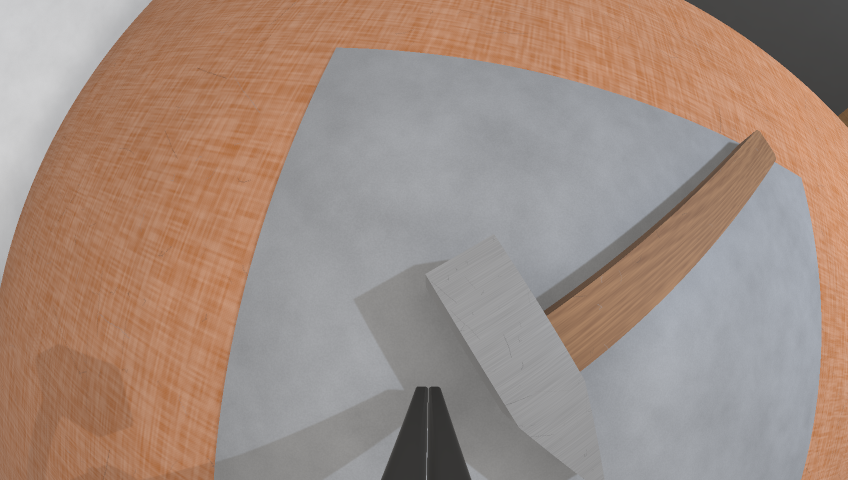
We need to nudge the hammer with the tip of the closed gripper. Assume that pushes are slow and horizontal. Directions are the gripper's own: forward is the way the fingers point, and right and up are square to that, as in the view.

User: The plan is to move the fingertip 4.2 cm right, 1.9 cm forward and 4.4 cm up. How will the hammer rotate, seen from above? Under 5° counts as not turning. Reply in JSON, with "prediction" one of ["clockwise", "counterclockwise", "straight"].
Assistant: {"prediction": "clockwise"}

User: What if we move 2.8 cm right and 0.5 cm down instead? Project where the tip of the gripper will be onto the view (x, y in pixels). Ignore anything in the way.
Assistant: (496, 406)
